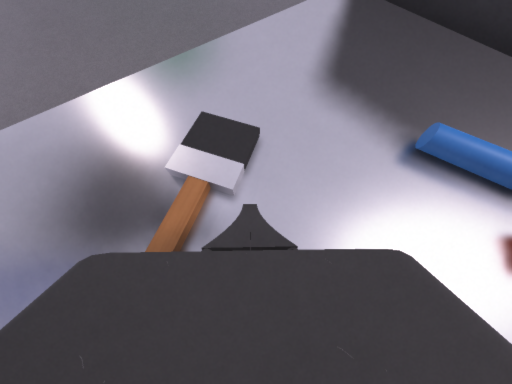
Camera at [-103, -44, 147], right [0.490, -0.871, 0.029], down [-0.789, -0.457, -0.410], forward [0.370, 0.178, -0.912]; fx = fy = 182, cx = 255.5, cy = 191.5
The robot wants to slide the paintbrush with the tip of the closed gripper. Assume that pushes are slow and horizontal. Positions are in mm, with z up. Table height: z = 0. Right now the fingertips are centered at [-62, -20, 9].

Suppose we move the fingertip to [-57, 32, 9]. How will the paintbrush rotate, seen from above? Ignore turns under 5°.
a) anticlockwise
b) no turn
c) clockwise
b
